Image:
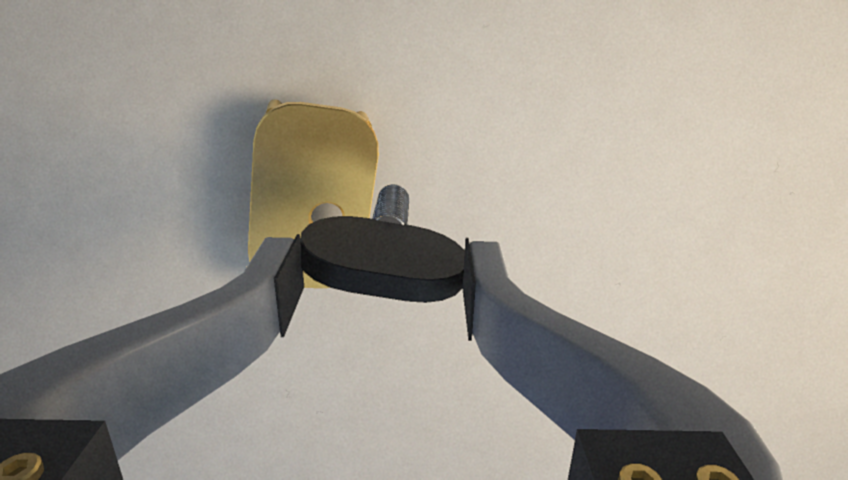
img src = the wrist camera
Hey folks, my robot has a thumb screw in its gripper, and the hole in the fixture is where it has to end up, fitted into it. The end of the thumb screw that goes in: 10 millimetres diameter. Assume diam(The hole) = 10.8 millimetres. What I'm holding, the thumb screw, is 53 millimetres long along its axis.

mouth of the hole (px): (327, 218)
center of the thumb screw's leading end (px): (393, 198)
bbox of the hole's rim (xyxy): [311, 204, 342, 232]
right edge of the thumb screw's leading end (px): (408, 196)
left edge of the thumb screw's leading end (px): (378, 201)
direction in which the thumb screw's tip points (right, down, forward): [0.01, -0.43, 0.90]
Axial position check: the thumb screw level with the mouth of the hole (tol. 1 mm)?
no
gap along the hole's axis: 21 mm
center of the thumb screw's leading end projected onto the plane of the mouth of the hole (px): (384, 177)
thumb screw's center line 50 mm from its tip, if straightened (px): (426, 278)
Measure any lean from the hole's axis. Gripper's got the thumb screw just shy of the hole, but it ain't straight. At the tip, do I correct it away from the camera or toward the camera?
Toward
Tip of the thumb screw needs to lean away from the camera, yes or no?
No
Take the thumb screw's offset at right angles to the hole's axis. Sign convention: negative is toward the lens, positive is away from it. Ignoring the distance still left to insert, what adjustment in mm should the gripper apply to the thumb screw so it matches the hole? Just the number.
10
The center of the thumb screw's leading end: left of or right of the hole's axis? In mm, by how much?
right, 22 mm
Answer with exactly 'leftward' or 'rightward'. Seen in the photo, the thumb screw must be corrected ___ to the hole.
leftward
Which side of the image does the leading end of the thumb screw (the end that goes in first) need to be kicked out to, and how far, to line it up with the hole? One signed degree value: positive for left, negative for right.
11.6°
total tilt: 11.8°
